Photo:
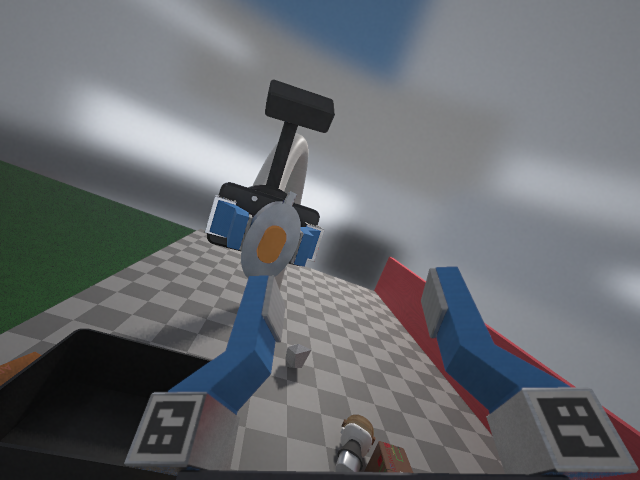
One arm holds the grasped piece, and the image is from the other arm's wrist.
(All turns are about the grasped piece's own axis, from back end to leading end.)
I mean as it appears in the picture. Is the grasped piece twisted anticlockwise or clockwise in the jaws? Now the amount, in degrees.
clockwise, 8 degrees

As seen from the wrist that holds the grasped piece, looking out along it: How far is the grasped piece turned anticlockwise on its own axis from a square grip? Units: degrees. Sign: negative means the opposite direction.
8

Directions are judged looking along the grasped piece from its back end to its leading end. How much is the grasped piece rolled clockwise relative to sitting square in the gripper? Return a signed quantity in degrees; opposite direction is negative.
-8

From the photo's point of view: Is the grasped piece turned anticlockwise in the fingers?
no

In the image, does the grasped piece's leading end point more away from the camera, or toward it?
toward
